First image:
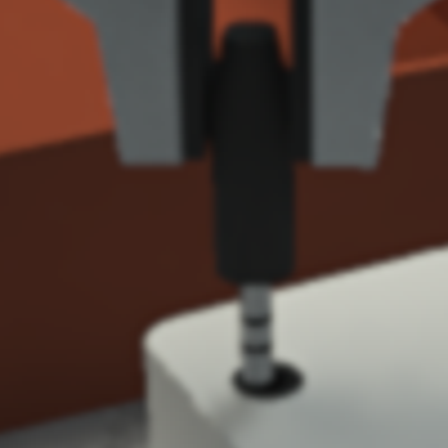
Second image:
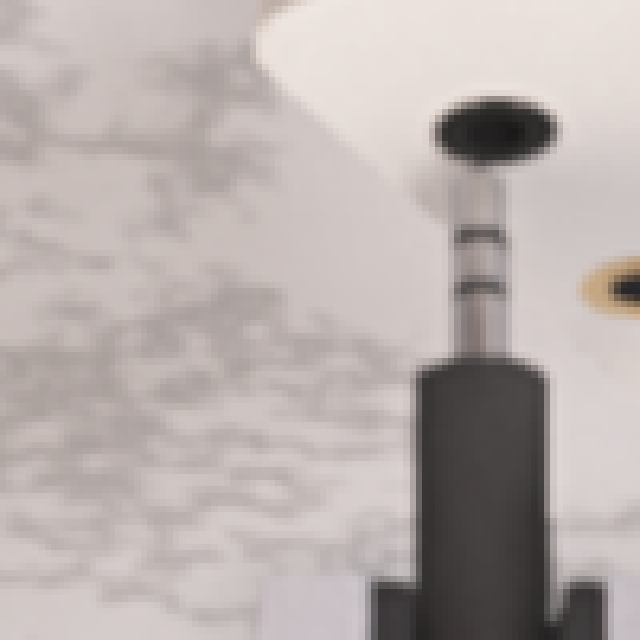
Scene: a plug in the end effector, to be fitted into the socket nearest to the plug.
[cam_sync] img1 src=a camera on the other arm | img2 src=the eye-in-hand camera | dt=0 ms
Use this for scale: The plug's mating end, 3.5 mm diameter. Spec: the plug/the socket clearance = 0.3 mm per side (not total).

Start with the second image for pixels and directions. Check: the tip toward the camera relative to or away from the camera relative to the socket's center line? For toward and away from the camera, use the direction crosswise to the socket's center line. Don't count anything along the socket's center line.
Away

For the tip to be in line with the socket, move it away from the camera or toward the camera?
Toward

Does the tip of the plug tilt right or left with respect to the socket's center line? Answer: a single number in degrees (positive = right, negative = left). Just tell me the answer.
0

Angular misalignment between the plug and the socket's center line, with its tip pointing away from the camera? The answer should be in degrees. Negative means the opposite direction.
0
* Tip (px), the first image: (257, 378)
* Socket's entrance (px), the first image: (268, 380)
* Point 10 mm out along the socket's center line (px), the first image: (266, 302)
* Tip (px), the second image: (478, 179)
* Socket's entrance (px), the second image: (495, 132)
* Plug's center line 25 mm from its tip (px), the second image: (482, 552)
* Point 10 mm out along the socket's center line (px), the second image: (496, 279)
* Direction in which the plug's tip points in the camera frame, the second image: [0.00, -0.97, 0.23]
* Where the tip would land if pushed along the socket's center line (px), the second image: (478, 153)
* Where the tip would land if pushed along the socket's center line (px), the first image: (257, 392)

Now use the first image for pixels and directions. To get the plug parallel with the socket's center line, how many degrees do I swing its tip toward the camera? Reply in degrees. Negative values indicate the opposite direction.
0
